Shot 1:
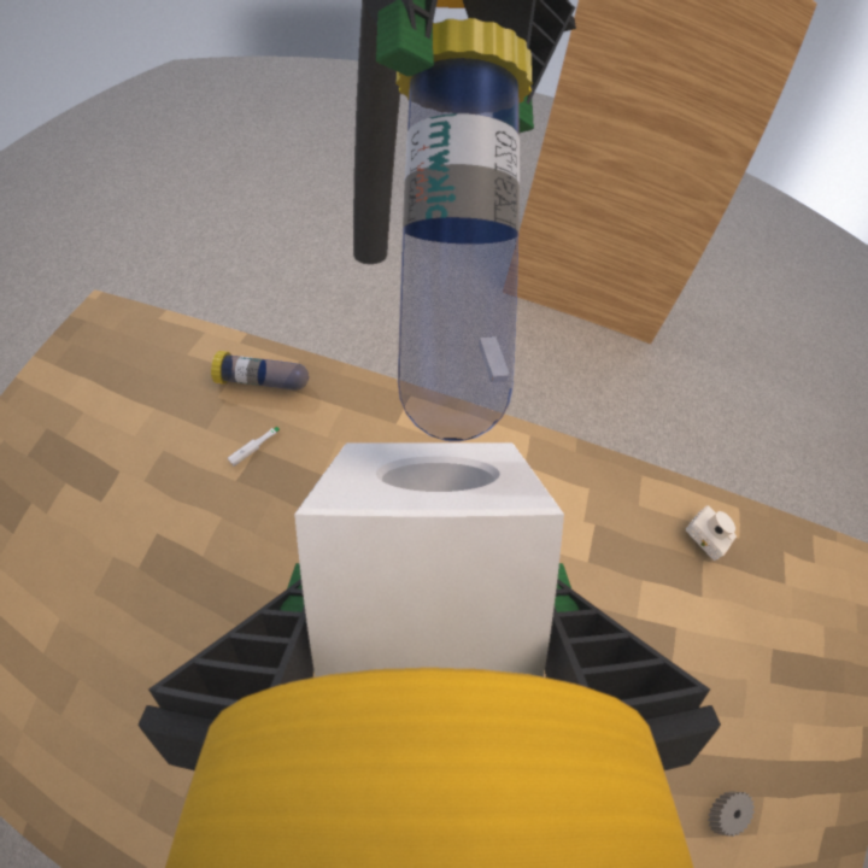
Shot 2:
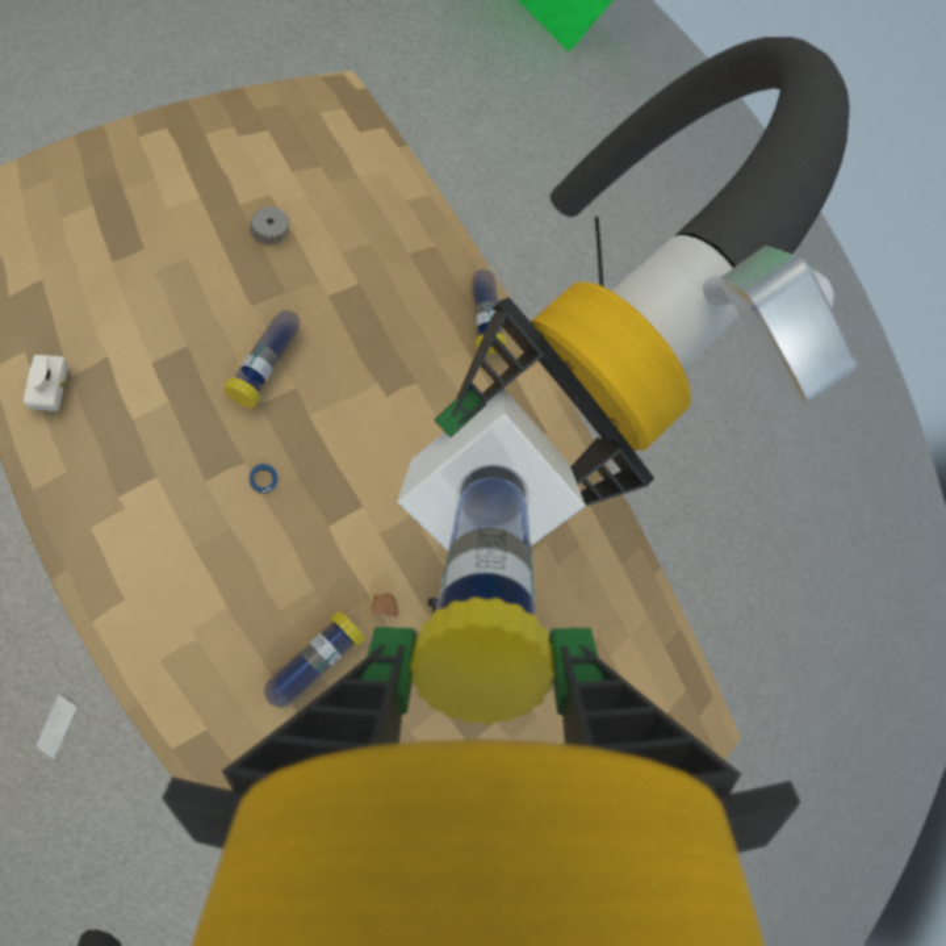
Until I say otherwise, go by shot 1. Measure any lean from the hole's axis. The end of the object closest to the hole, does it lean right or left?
It leans left.

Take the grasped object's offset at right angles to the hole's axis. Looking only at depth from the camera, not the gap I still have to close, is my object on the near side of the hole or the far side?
It's on the near side.

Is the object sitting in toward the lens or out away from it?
in

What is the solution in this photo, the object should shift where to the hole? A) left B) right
A

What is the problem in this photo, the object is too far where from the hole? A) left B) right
B
